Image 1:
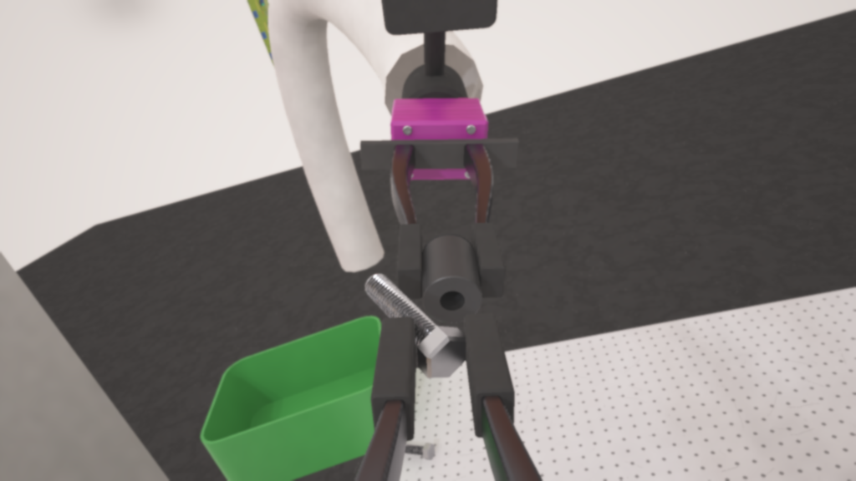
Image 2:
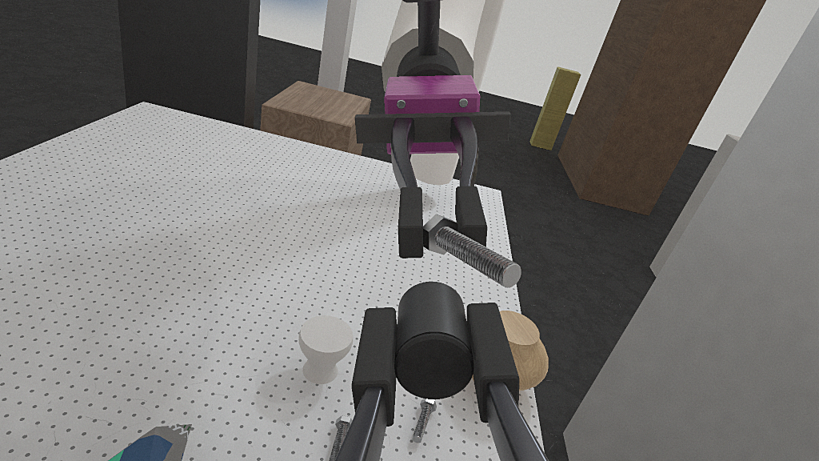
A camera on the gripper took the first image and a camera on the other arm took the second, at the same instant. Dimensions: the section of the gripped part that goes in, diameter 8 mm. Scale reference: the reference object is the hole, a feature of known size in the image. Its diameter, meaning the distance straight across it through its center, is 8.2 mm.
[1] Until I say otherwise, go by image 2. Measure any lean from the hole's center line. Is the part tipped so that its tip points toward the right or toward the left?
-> Its tip points toward the right.

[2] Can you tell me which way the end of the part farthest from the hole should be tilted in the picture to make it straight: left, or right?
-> Right

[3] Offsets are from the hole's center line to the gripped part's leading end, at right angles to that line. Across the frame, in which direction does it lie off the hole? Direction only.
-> right

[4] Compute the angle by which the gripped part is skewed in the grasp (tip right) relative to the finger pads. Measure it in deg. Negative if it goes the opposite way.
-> 32

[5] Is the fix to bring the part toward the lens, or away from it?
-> Away from the lens, 5 mm.
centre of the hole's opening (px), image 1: (452,300)
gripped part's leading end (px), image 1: (375,284)
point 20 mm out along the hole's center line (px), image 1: (456,344)
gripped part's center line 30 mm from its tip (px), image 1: (428,337)
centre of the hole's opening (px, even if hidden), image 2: (431,309)
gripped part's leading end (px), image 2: (512,276)
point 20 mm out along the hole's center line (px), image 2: (429,277)
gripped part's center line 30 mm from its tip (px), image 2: (451,241)
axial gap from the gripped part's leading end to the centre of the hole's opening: 2 mm
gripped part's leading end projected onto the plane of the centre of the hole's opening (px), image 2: (513,279)
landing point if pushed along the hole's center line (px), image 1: (376,280)

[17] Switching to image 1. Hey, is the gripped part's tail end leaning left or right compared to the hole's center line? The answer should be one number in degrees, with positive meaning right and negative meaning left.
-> 32

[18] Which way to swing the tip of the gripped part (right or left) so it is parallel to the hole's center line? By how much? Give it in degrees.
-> right, 32 deg

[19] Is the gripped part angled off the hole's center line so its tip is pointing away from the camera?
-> yes

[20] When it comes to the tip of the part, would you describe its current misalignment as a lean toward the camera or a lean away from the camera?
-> Away
